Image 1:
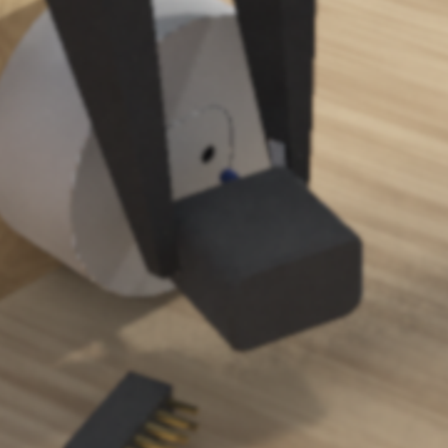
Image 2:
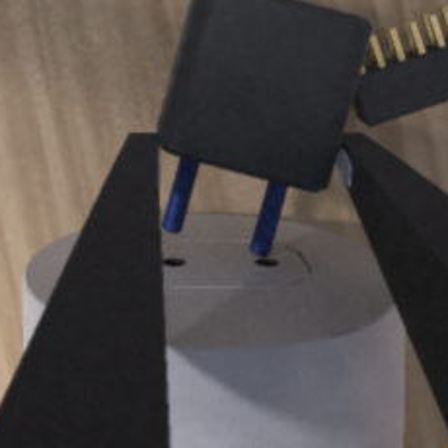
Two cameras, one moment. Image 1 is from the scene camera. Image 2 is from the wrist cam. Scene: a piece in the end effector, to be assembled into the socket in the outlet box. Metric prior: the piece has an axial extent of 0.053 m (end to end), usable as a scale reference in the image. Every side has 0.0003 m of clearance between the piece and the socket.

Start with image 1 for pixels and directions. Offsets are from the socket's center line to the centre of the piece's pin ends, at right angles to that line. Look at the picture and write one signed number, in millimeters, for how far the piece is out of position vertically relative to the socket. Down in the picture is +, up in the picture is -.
+2 mm

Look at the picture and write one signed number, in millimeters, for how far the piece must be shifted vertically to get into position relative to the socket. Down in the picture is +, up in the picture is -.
-2 mm

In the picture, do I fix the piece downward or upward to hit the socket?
Fix it upward in the picture.

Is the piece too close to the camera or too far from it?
Too far

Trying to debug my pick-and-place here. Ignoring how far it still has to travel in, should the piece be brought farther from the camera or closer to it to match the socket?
Closer

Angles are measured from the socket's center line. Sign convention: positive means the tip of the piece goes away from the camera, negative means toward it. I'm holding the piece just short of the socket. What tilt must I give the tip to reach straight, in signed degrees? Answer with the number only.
-12

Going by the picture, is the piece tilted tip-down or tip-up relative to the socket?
tip-up

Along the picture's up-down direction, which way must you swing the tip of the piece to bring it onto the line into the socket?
Downward

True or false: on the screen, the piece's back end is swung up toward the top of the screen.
False
